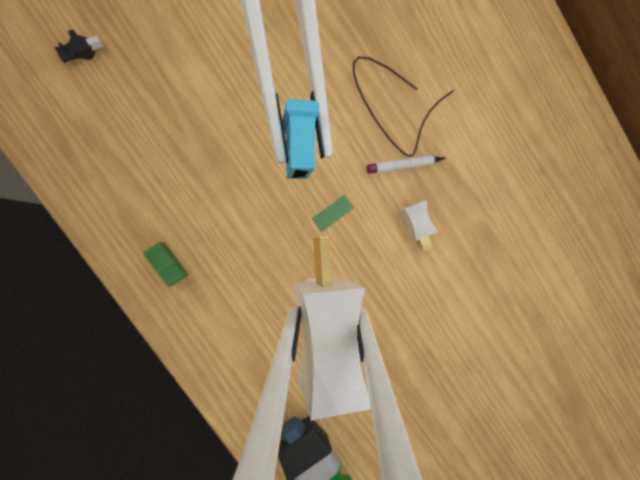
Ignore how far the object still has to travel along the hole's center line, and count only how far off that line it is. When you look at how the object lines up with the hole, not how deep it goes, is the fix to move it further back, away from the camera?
Yes
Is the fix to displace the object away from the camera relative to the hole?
Yes
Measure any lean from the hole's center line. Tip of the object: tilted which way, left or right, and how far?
3° to the left
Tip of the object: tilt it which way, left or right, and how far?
3° to the right
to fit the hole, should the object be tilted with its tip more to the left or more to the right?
right
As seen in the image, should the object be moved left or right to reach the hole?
Left
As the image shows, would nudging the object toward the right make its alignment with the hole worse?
Yes
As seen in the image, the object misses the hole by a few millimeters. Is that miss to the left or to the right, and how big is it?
To the right, 7.9 mm
